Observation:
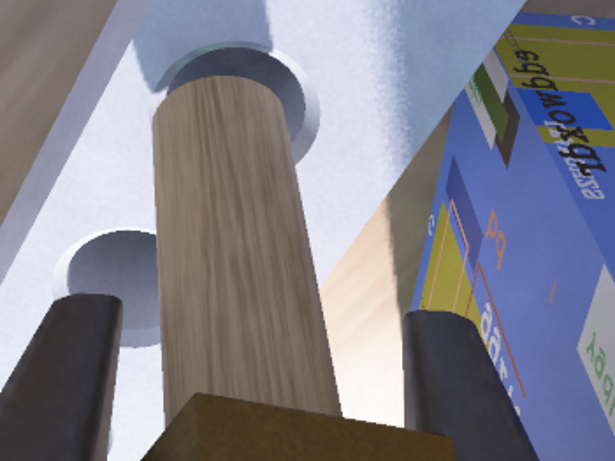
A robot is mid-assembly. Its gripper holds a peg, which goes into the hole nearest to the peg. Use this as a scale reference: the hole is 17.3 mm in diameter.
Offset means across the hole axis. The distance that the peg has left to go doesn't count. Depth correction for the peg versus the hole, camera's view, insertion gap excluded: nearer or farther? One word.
farther
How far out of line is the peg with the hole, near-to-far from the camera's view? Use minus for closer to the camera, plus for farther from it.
-1.2 mm
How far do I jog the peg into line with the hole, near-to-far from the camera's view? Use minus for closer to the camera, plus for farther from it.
+1.2 mm
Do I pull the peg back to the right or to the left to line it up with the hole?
right
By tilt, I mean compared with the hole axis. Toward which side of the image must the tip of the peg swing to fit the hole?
Right
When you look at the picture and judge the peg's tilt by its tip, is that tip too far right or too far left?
The tip is too far left.
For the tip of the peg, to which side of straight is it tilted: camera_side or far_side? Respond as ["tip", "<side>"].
["tip", "camera_side"]
